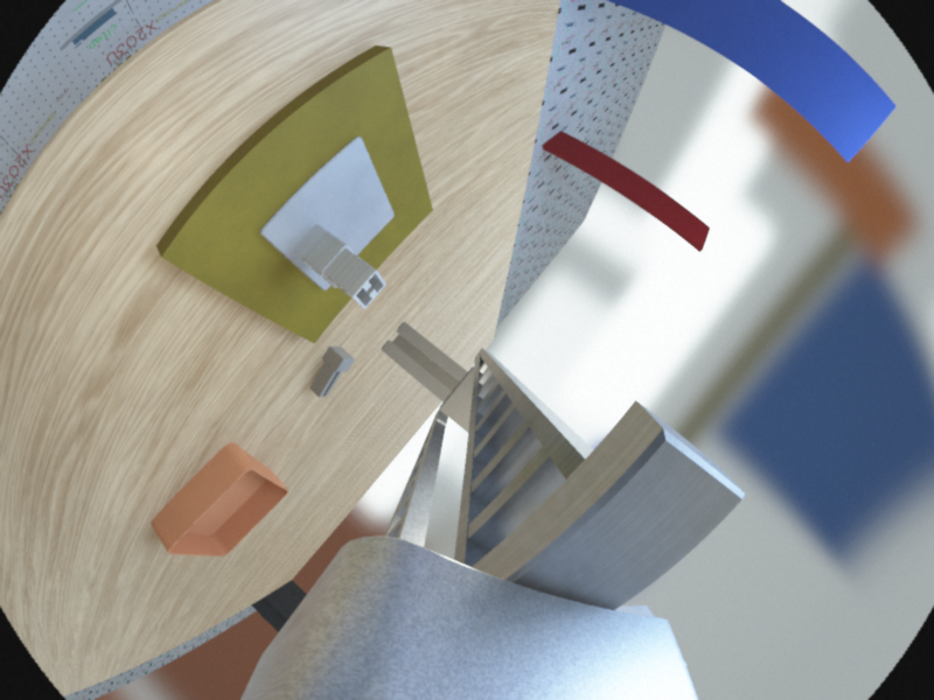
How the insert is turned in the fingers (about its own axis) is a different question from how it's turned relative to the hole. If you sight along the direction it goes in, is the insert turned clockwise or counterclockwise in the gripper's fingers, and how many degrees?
Clockwise, 22 degrees

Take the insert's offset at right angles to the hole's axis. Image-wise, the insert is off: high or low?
Low

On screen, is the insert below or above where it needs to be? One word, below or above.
below

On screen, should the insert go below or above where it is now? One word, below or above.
above

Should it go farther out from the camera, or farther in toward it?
Farther out from the camera, 23 mm.

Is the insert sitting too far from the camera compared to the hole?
No
